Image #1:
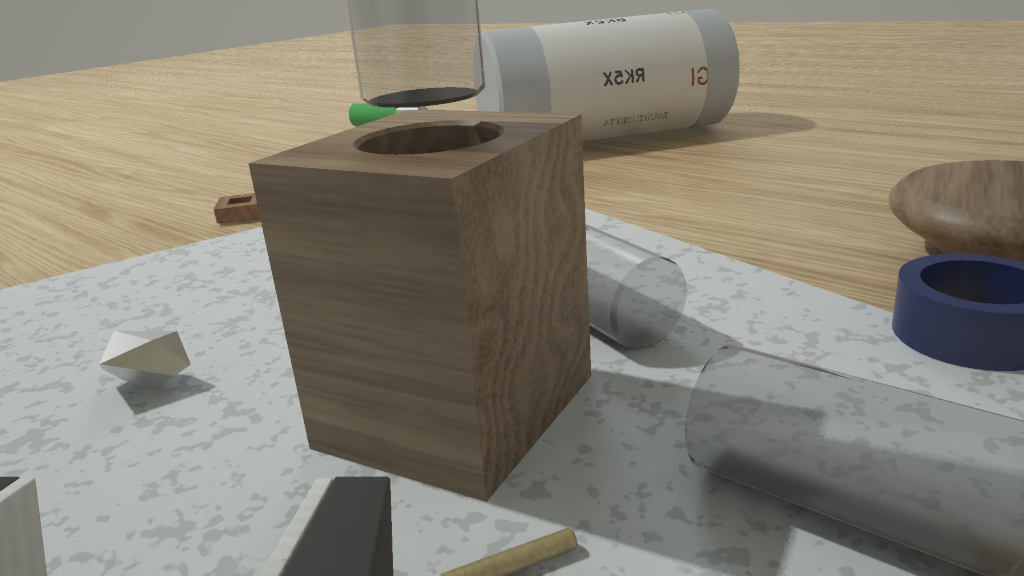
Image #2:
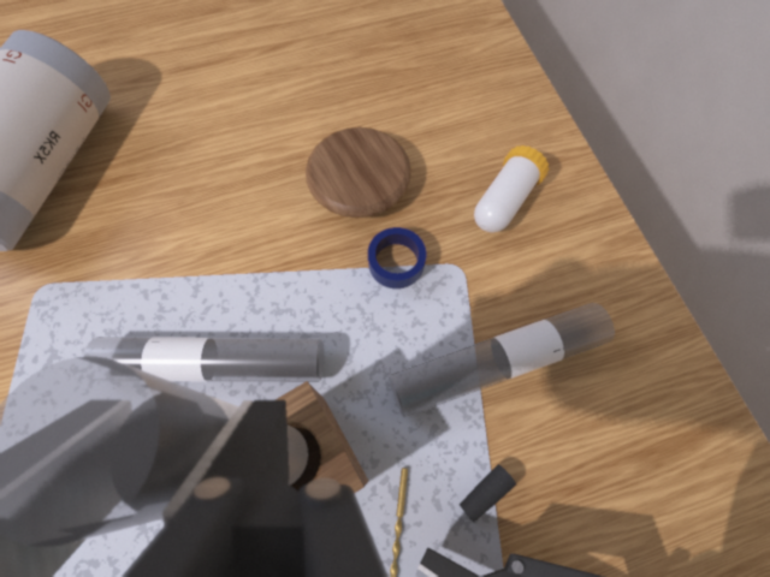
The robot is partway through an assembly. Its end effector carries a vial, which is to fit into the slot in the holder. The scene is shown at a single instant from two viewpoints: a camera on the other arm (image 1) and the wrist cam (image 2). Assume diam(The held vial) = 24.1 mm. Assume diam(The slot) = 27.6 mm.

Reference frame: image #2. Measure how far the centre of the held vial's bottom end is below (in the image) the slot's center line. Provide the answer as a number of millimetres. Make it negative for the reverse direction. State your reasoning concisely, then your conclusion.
Tip at [277, 455], slot at [287, 458]
Gap along the axis ≈ 7.1 mm
Pushed straight in, it lands at [281, 456]
Its miss has a component of 2.3 px up in the image
Scale that way ≈ 2.61 px/mm
Offset = 2.3 / 2.61 = 0.9 mm
Answer: -0.9
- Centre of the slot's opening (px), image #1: [429, 136]
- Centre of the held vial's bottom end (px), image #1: [423, 96]
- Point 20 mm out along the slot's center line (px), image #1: [416, 27]
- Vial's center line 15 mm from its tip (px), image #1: [414, 14]
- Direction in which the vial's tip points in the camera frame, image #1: [0.07, 0.92, 0.39]
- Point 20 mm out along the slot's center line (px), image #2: [276, 458]
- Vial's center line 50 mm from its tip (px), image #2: [239, 453]
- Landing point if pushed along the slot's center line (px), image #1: [428, 133]
